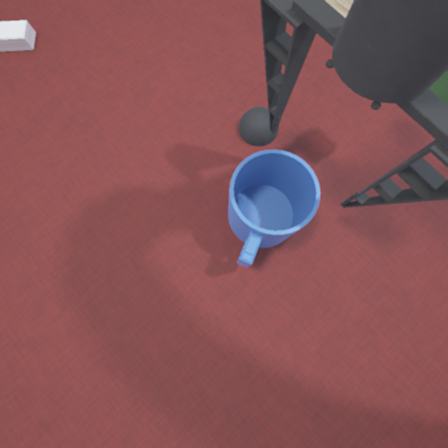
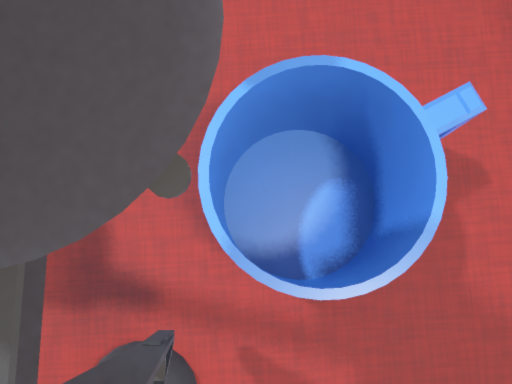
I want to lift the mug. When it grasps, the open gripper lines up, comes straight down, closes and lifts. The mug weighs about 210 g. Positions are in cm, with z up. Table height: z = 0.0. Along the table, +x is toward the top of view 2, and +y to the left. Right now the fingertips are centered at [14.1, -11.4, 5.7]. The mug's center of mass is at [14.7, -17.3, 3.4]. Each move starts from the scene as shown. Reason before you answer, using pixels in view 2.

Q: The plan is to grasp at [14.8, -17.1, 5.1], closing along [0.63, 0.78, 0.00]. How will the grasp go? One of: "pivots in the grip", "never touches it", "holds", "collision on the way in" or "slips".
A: Open fingertips: [221, 99] and [423, 258]
Their height above the table: 5.1 cm
Way in: clear.
The fingers overlap it by 3.0 cm from their tips.
Width at the pads: 8.0 cm
Once gripped, the pads press on it head-on.
Weight: about 210 g
Center of mass: [318, 187], 0.2 cm horizontally from the middle of where it's gripped
The pads can hold that.
Answer: holds

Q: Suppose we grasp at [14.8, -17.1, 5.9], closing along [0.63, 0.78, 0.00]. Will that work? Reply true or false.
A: Open fingertips: [219, 91] and [431, 257]
Their height above the table: 5.9 cm
Way in: clear.
The fingers overlap it by 2.2 cm from their tips.
Width at the pads: 8.0 cm
Once gripped, the pads press on it head-on.
Weight: about 210 g
Center of mass: [318, 187], 0.1 cm horizontally from the middle of where it's gripped
The pads can hold that.
Answer: true

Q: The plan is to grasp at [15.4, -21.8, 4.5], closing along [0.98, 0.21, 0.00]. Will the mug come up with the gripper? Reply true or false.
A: Open fingertips: [400, 52] and [466, 288]
Their height above the table: 4.5 cm
Way in: clear.
The fingers overlap it by 2.4 cm from their tips.
Width at the pads: 1.1 cm
Once gripped, the pads press on it head-on.
Weight: about 210 g
Center of mass: [318, 187], 4.7 cm horizontally from the middle of where it's gripped
The pads can hold that.
Answer: true

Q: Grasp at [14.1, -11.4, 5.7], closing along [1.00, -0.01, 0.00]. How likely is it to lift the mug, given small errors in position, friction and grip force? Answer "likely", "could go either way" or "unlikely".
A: Open fingertips: [166, 329] and [176, 65]
Their height above the table: 5.7 cm
Way in: clear.
Between the pads: nothing. They close 1.0 cm to the side of it.
Answer: unlikely
